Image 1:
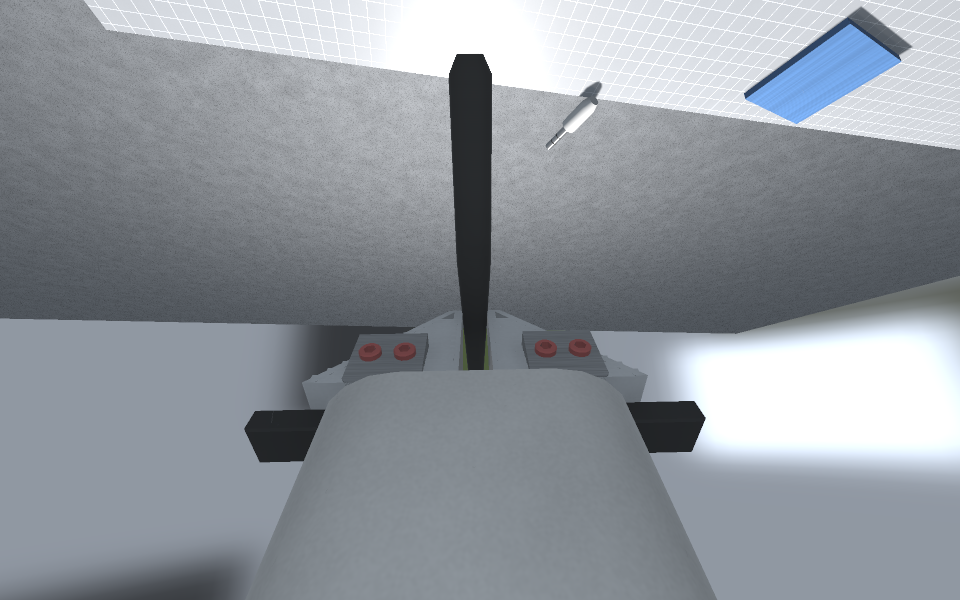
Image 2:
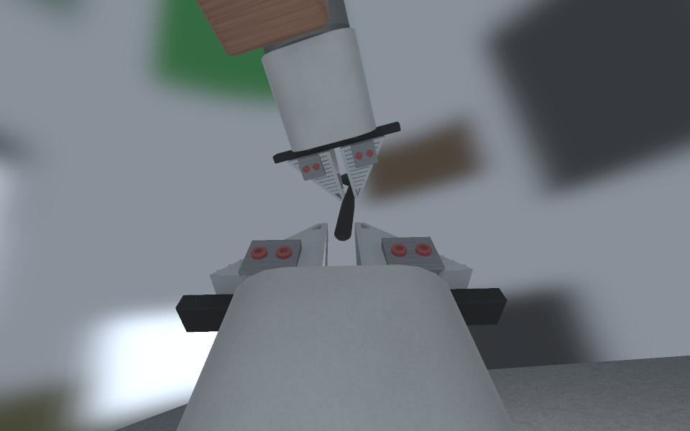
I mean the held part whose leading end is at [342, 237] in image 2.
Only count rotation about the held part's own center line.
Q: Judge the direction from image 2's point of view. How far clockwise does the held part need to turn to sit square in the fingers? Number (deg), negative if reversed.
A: -17.5
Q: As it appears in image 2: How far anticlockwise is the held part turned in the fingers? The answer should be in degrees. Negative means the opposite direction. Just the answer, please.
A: -17.5
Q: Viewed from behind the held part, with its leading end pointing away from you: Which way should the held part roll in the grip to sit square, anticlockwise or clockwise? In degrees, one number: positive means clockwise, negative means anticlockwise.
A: +17.5
